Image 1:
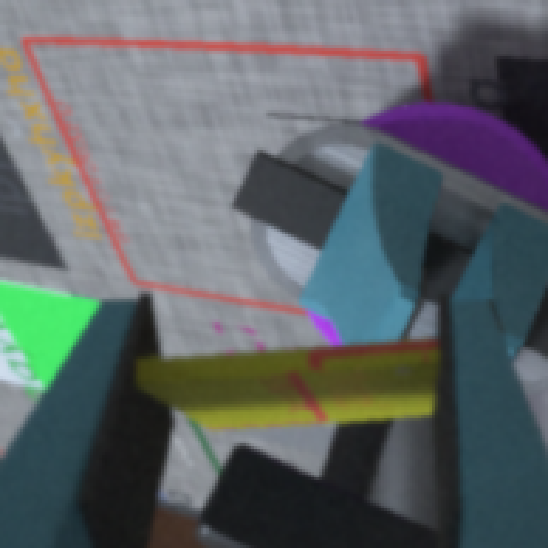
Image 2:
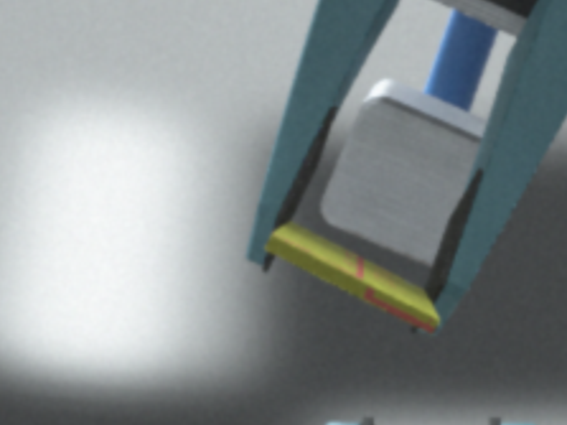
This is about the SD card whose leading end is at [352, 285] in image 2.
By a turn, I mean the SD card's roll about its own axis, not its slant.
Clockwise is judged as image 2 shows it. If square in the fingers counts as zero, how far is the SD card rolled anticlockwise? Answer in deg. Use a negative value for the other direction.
-5

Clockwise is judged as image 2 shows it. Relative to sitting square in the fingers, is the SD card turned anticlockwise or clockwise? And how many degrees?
Clockwise, 5°

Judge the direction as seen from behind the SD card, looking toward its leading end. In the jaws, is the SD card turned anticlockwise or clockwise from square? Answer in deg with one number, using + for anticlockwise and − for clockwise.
5

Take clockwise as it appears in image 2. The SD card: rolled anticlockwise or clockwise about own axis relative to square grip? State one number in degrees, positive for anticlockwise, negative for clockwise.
-5
